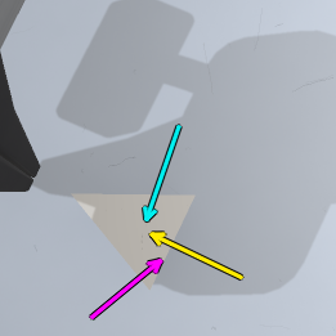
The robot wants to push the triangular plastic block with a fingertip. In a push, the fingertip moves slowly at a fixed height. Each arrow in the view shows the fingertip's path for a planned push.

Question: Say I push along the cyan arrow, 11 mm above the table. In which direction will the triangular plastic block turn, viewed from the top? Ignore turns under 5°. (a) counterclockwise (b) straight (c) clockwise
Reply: c
